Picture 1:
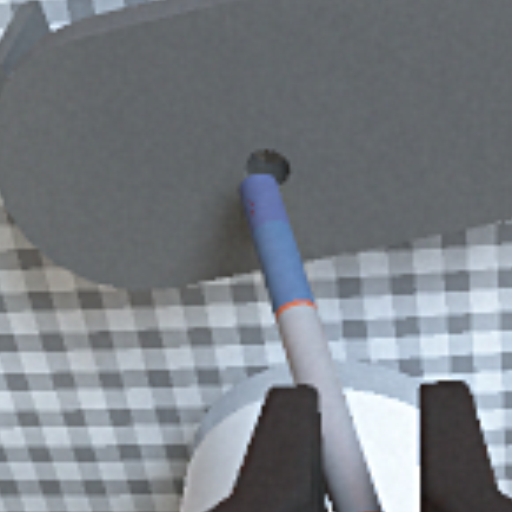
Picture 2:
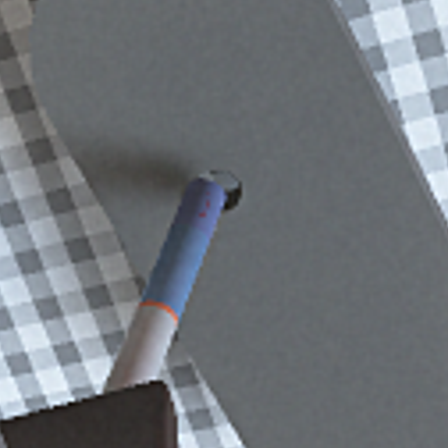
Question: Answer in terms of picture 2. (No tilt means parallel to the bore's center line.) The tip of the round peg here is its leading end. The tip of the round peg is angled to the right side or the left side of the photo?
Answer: It is angled to the right side.
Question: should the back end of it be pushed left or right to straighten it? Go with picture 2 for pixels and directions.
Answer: right
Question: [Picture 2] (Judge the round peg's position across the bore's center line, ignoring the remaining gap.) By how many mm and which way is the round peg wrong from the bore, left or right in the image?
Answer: 1.5 mm left
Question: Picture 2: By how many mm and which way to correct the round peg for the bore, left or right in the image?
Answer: 1.5 mm right
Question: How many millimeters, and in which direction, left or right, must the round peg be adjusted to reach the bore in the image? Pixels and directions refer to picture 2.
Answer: 1.5 mm, right
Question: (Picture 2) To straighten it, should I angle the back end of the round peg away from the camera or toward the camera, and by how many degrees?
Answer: Toward the camera, 21 degrees
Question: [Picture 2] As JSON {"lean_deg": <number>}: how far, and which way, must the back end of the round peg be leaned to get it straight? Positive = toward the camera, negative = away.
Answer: {"lean_deg": 21}
